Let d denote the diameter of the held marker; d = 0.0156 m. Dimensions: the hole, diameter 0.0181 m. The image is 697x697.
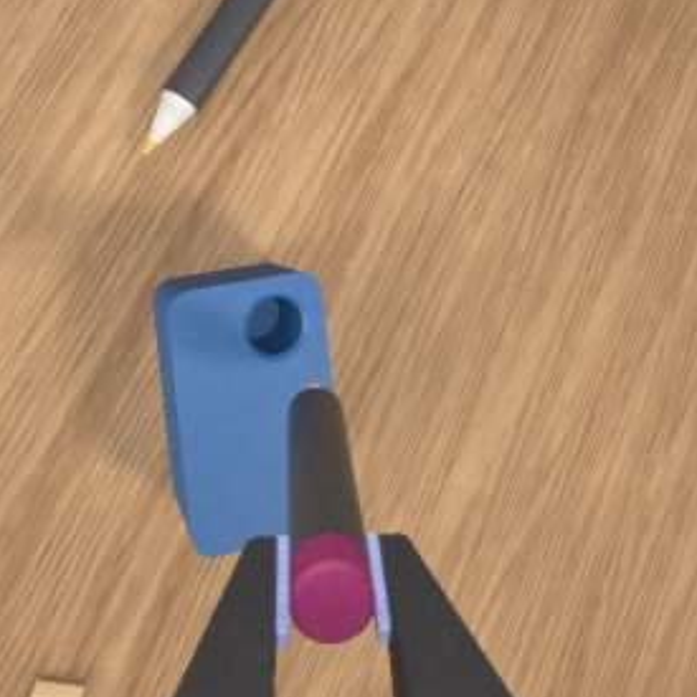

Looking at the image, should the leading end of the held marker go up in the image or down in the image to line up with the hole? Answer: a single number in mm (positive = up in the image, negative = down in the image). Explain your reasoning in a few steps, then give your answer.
Leading end at [312, 382], hole at [277, 326]
Gap along the axis ≈ 9.0 mm
Pushed straight in, it lands at [304, 376]
Its miss has a component of 51.8 px down in the image
Scale that way ≈ 3.2 px/mm
Offset = 51.8 / 3.2 = 16.2 mm
=> 16.2
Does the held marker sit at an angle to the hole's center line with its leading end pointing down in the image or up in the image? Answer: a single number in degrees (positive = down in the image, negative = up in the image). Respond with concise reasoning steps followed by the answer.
Leading end at [312, 382]
50 mm back along its center line: [320, 464]
If it were straight, that would be at [375, 428]
The difference has a component of 33.2 px down in the image
At about 4.23 px/mm, that's 33.2 / 4.23 = 7.8 mm
Its back end leans asin(7.8 / 50) = 9° that way, so its leading end points up in the image
=> -9
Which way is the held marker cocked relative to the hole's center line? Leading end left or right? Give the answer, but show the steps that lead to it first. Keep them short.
Leading end at [312, 382]
50 mm back along its center line: [320, 464]
If it were straight, that would be at [375, 428]
The difference has a component of 52.0 px left
At about 3.86 px/mm, that's 52.0 / 3.86 = 13.5 mm
Its back end leans asin(13.5 / 50) = 16° that way, so its leading end points right
=> Right
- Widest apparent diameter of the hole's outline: 59 px
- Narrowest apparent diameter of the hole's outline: 54 px
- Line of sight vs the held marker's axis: 22 degrees
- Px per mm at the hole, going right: 3.1
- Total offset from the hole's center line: 18.5 mm
